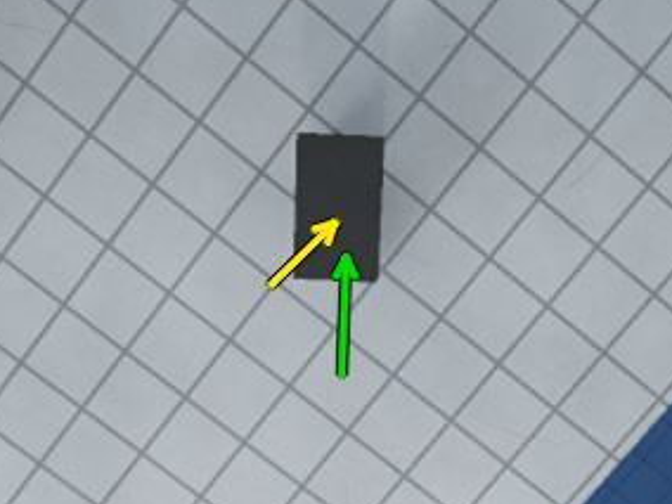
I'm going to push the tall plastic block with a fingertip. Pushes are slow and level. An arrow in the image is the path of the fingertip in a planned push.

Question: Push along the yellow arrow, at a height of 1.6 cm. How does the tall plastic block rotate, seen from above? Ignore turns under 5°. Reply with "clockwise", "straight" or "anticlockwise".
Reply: anticlockwise
